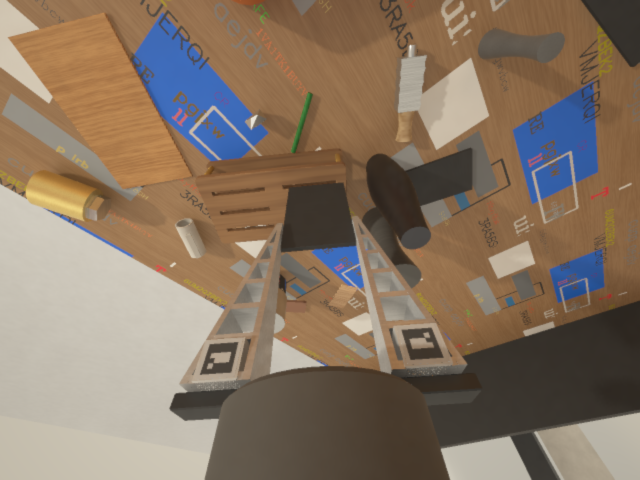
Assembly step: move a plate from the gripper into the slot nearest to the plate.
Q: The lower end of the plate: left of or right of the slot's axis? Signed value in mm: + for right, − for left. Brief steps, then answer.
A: Tip at (316, 186), slot at (309, 185)
Gap along the axis ≈ 7.4 mm
Pushed straight in, it lands at (316, 182)
Its miss has a component of 6.7 px right
Scale that way ≈ 1.03 px/mm
Offset = 6.7 / 1.03 = 6.5 mm
=> 6.5
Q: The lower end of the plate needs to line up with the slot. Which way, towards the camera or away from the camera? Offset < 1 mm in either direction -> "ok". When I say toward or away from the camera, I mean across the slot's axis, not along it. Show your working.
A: Tip at (316, 186), slot at (309, 185)
Gap along the axis ≈ 7.4 mm
Pushed straight in, it lands at (316, 182)
Its miss has a component of 2.1 px towards the camera
Scale that way ≈ 0.94 px/mm
Offset = 2.1 / 0.94 = 2.2 mm
=> Away
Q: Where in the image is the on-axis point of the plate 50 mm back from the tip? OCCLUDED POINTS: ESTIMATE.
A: (317, 216)
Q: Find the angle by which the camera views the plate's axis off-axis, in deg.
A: 27°
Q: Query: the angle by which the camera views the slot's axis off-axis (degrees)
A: 27°
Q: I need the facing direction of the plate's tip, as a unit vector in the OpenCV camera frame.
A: [-0.03, -0.64, 0.77]
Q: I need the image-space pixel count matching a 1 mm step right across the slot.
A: 1.0
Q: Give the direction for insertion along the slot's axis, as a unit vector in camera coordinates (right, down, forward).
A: [-0.03, -0.64, 0.77]
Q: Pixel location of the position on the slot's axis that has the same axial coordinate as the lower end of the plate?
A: (309, 188)
